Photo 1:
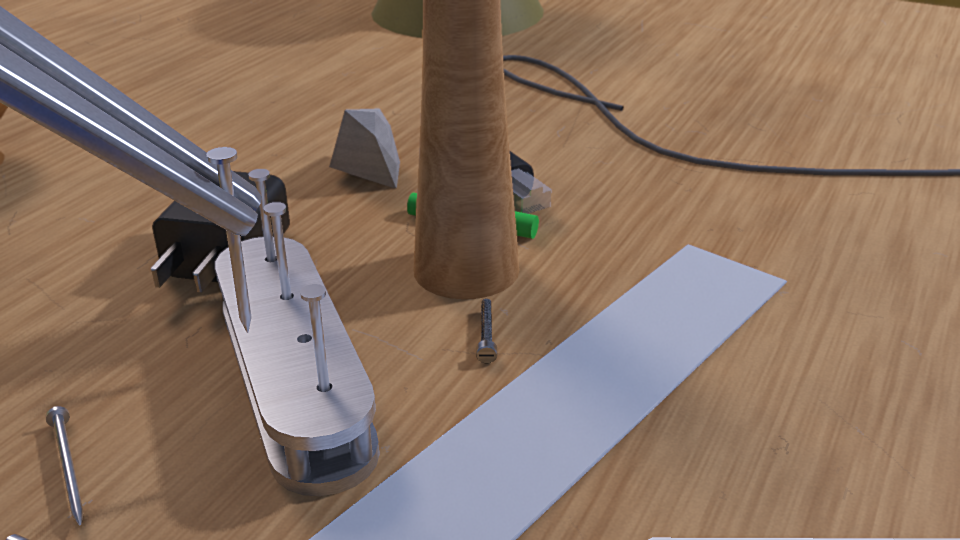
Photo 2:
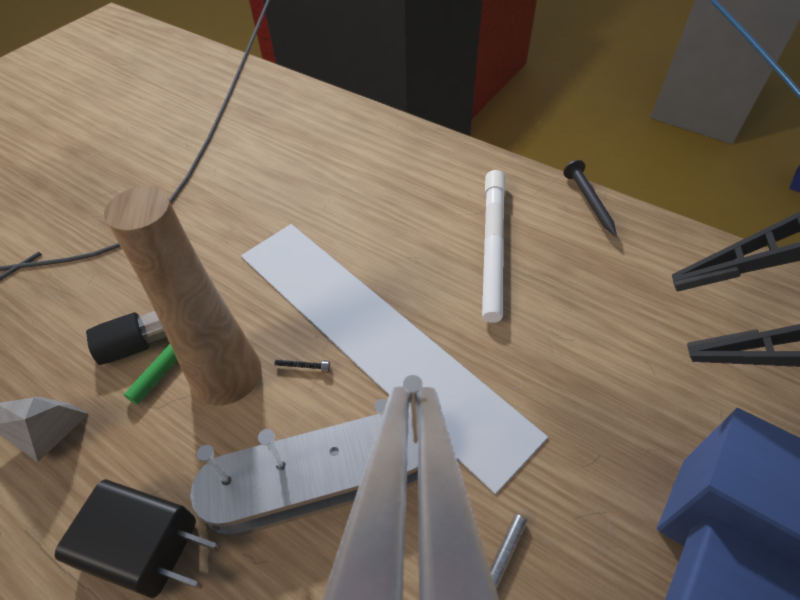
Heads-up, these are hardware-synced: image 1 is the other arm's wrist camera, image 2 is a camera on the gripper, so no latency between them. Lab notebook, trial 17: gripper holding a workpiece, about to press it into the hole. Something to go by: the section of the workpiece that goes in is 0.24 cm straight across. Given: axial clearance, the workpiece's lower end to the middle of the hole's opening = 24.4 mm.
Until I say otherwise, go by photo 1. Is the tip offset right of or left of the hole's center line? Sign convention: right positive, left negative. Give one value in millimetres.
-12

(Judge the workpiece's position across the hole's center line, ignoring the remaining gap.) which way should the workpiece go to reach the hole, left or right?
right

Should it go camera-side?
No.

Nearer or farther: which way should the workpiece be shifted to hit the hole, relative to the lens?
Farther

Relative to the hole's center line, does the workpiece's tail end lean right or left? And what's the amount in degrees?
1.0° right

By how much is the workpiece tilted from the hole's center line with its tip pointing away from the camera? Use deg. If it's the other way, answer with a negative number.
-0.9

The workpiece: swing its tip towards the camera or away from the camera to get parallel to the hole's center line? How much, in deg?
0.9° away
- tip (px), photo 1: (247, 332)
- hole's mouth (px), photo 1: (304, 338)
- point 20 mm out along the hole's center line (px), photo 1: (295, 269)
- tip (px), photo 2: (415, 443)
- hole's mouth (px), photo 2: (334, 451)
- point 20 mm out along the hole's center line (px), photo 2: (327, 428)
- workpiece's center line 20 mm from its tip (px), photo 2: (414, 415)
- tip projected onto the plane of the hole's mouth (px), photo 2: (415, 470)
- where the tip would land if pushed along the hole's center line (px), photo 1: (262, 423)

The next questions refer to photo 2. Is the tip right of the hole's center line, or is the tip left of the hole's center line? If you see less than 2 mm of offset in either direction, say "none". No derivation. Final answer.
right

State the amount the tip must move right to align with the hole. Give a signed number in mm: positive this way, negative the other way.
-29

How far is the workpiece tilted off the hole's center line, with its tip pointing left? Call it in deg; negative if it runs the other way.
-0.9
